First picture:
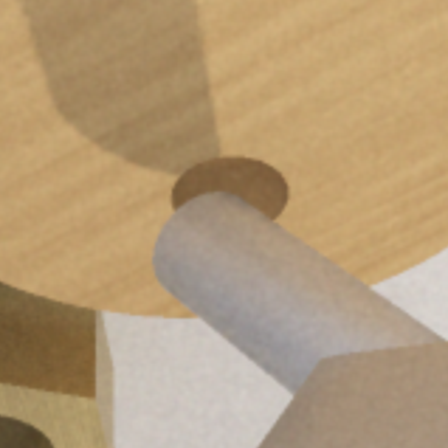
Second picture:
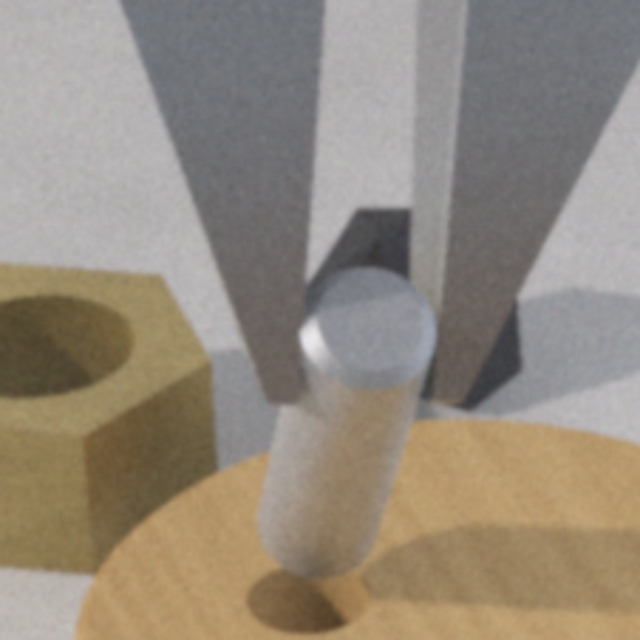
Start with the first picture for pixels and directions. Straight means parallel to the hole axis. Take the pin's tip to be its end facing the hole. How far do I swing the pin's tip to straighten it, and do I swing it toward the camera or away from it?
16.2°, toward the camera
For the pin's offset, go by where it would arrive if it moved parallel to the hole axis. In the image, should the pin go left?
No
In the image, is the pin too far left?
Yes
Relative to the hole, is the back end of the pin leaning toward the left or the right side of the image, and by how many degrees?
Toward the right side, 30.3 degrees
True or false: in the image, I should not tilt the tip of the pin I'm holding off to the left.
True
